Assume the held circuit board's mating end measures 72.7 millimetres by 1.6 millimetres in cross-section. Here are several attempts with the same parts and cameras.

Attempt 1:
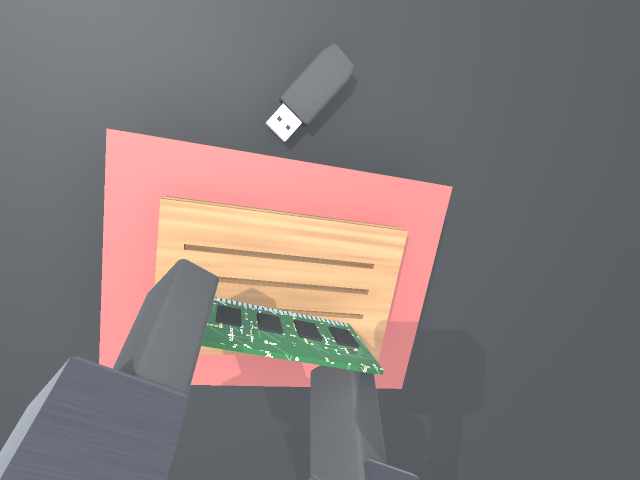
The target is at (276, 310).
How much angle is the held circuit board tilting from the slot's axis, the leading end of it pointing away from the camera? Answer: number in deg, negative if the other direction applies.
3.0
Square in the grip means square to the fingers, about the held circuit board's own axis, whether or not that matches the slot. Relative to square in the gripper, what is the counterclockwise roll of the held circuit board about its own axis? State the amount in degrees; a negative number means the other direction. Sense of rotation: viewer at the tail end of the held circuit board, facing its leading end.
20.0
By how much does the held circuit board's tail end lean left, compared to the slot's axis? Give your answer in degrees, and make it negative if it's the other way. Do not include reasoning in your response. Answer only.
-1.7
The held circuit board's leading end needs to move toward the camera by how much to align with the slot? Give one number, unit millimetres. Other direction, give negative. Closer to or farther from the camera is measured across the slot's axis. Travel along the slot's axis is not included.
-2.4
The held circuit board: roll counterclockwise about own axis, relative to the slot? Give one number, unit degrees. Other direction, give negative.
-7.9
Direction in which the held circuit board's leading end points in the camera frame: [-0.21, -0.19, 0.96]

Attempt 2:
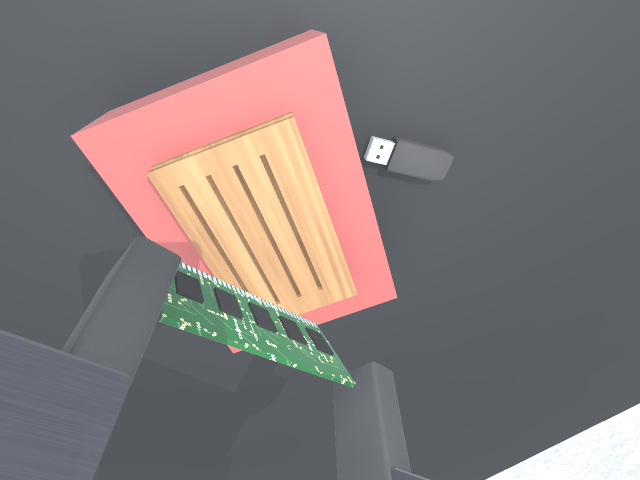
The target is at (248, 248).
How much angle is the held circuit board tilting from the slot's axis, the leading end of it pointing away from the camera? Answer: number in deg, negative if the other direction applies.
8.7
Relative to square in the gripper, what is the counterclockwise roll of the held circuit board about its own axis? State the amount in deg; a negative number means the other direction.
1.1
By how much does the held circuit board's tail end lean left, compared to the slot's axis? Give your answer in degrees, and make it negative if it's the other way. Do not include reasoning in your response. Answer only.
-14.5
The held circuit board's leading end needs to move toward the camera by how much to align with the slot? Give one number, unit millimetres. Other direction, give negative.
2.8
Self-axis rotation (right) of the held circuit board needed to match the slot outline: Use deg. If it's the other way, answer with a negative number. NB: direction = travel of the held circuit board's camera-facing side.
29.3
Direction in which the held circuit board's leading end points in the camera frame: [-0.39, -0.40, 0.83]

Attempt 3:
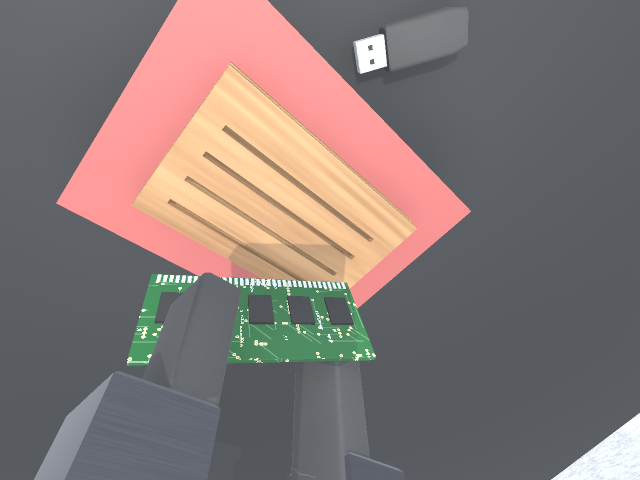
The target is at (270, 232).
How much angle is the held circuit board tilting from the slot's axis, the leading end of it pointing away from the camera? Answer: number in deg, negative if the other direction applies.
-1.8
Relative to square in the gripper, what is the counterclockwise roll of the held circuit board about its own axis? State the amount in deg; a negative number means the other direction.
29.8
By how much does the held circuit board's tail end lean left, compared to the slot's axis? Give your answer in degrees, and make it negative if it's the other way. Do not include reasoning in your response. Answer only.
-2.3
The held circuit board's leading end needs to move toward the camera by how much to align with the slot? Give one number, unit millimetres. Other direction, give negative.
12.3
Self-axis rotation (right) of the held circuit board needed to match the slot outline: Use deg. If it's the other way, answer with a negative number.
29.8
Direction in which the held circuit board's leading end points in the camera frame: [-0.19, -0.57, 0.80]

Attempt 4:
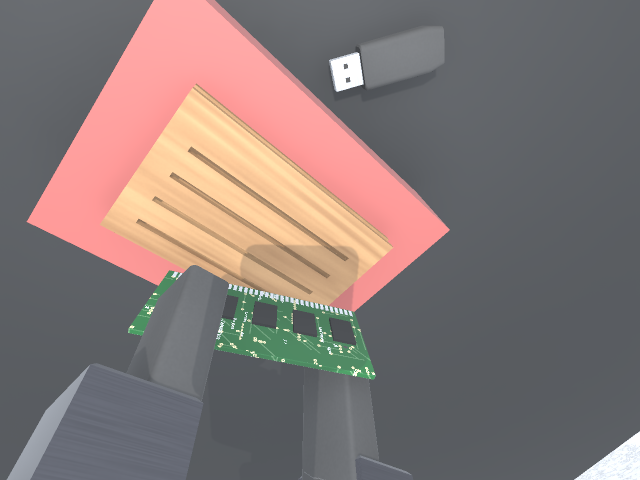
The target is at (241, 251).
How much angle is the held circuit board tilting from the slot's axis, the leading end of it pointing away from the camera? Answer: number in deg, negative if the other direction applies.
11.3
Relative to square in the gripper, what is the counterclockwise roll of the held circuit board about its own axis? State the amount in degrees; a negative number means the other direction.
23.5
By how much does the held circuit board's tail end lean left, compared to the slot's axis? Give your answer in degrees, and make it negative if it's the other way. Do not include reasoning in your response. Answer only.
4.2
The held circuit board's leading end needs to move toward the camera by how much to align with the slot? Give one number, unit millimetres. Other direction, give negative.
12.1
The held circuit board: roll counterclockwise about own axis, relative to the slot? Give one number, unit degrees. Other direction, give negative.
24.1
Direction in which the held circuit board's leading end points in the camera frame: [-0.08, -0.36, 0.93]

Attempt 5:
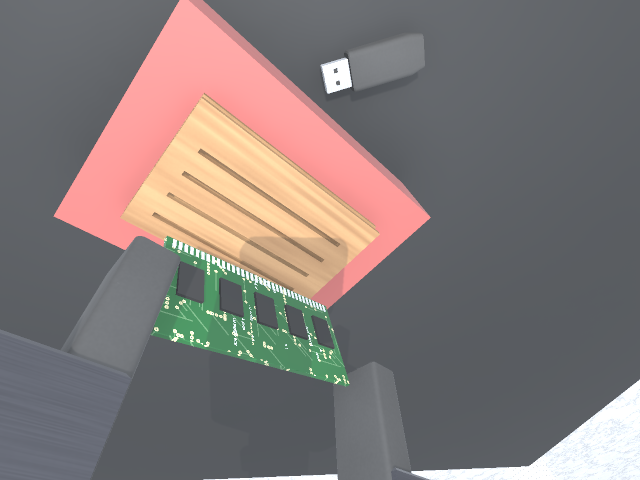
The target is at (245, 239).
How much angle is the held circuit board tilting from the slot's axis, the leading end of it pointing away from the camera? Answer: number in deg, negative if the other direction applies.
-6.0
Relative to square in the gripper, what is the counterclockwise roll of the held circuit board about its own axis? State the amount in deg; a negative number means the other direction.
-0.2
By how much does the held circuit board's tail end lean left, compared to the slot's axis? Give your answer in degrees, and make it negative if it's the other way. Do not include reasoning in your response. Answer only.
-4.3
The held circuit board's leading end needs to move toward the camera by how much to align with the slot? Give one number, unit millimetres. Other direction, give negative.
-1.4
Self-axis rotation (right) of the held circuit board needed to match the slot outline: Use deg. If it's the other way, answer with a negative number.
-0.5
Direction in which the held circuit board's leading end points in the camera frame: [-0.22, -0.65, 0.73]
